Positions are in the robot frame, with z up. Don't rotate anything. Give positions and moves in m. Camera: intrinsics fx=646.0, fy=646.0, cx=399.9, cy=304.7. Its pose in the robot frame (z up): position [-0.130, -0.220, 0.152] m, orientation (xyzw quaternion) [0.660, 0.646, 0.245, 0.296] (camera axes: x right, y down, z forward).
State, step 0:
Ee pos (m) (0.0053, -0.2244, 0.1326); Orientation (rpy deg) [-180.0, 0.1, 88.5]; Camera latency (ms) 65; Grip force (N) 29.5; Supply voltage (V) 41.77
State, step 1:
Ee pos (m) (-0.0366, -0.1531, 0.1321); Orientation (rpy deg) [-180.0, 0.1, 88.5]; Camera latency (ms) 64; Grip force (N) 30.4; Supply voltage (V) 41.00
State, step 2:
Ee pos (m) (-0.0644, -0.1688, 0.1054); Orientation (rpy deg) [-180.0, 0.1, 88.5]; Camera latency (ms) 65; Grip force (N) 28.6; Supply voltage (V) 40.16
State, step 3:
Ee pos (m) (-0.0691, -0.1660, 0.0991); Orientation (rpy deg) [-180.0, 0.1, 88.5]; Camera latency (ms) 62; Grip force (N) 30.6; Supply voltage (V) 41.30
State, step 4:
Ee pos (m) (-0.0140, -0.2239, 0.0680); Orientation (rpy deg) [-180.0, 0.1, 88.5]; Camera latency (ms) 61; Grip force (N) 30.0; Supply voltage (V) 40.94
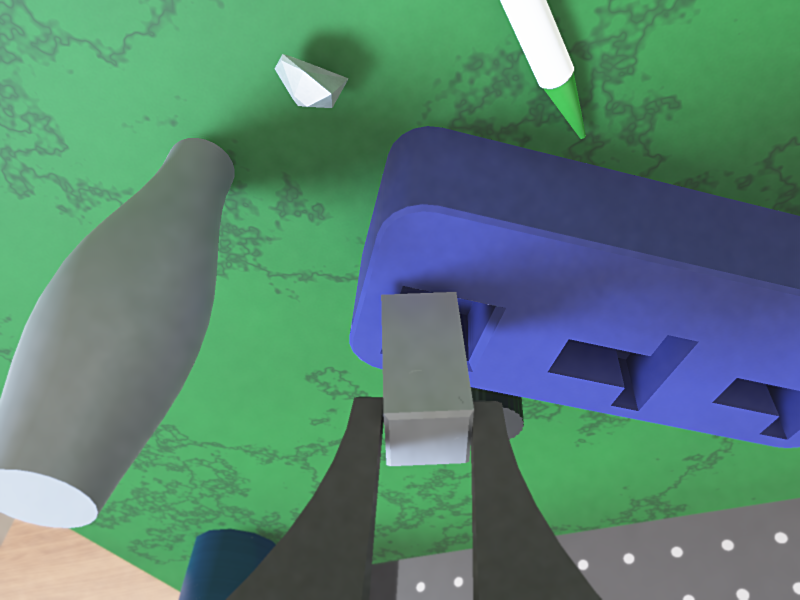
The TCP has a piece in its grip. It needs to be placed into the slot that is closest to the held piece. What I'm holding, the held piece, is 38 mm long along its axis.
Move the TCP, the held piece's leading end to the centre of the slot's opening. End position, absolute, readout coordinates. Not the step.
(-0.0058, -0.2184, 0.0653)

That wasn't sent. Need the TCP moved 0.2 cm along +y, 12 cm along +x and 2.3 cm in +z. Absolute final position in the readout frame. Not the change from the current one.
(0.1060, -0.2219, 0.0910)

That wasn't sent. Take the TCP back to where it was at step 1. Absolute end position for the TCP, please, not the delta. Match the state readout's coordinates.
(-0.0366, -0.1531, 0.1321)
